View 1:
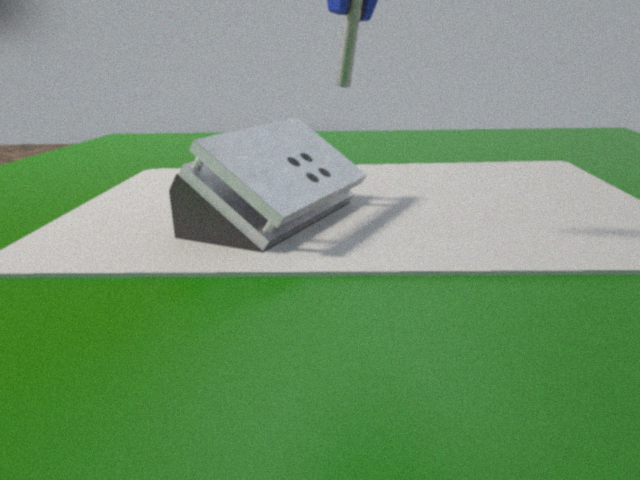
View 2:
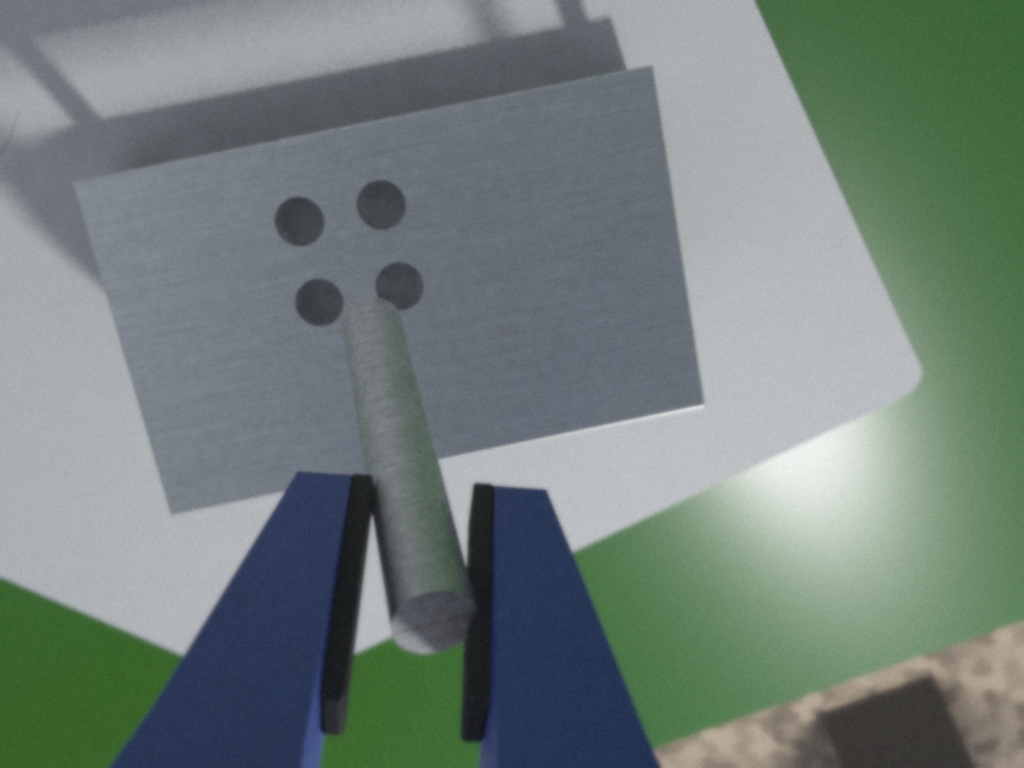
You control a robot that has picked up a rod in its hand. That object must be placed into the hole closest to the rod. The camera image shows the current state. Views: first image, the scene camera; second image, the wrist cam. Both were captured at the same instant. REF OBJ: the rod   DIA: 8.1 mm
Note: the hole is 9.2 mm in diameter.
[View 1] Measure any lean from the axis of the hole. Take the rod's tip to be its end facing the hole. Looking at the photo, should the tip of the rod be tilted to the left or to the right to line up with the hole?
To the left.

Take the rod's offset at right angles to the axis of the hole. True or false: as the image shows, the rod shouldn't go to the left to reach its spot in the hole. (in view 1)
False

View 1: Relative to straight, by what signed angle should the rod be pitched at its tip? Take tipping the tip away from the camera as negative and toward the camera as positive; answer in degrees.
-2.7°

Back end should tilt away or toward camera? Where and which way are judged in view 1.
toward

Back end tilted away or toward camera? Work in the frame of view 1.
away

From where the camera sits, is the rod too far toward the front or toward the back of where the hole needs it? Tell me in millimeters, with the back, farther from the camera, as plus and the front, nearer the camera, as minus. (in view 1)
-1 mm

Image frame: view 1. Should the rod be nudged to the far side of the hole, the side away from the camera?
Yes

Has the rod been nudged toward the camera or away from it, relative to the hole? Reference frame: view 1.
Toward it
